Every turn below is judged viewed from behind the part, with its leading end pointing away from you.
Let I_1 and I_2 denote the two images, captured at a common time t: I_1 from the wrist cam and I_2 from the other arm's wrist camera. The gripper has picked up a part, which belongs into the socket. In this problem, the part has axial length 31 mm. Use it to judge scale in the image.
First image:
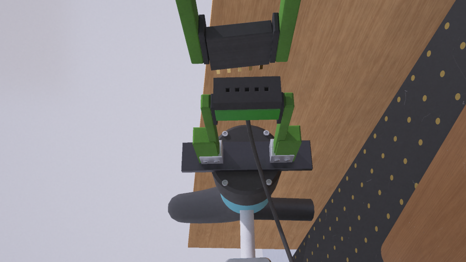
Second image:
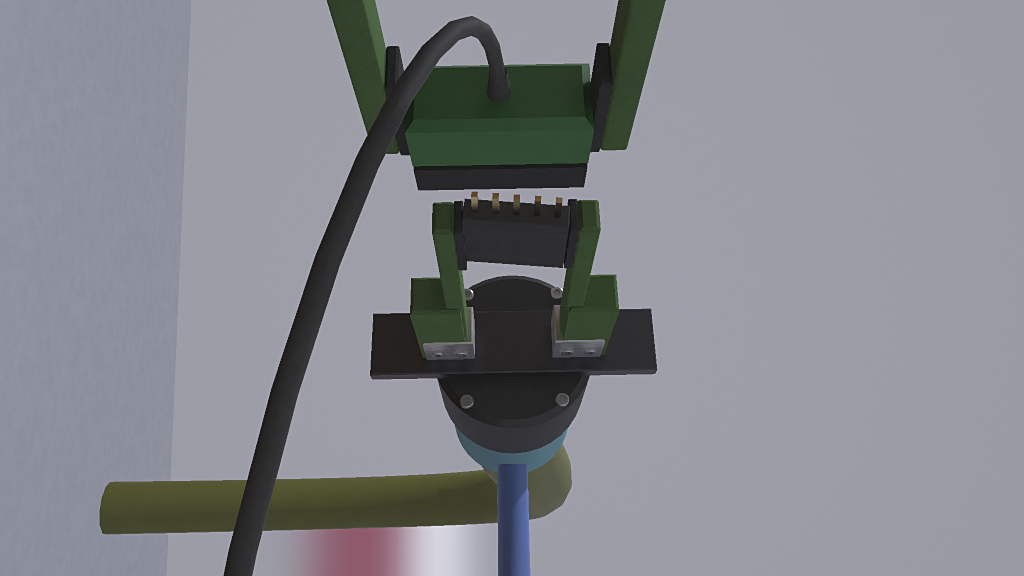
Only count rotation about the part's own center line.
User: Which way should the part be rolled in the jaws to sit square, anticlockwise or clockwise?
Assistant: clockwise
